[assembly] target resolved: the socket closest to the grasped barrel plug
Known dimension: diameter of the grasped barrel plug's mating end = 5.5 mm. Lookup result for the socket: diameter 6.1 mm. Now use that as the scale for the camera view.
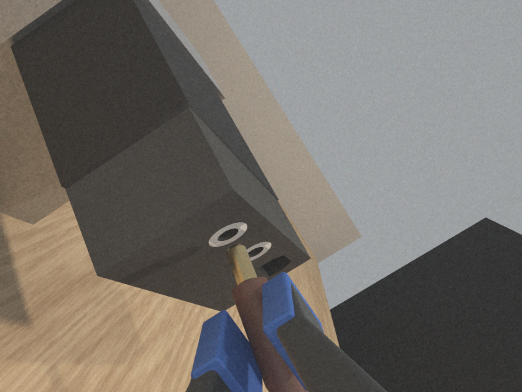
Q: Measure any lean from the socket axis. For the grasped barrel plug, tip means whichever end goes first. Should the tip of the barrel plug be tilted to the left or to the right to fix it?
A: The tip should be tilted to the left.
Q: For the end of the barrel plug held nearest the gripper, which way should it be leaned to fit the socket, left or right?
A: right
